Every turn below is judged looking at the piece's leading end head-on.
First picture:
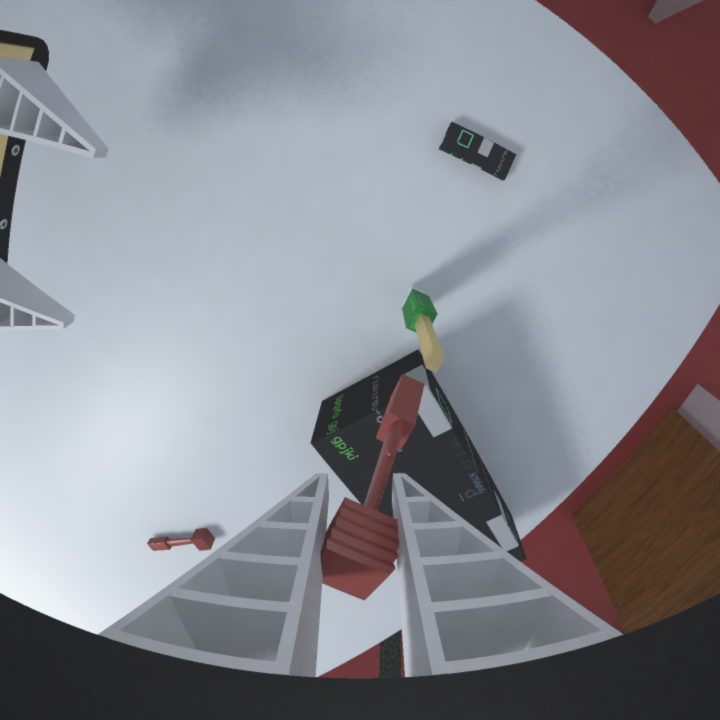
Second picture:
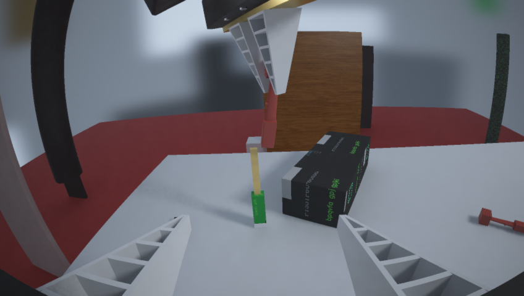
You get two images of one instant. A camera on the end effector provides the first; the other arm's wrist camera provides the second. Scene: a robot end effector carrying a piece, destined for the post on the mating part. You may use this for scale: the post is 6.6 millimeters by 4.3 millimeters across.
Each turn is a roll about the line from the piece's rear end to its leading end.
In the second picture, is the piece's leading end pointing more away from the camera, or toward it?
away
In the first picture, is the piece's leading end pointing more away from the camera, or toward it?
away
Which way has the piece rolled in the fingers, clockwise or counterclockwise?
counterclockwise
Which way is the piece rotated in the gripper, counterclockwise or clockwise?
counterclockwise
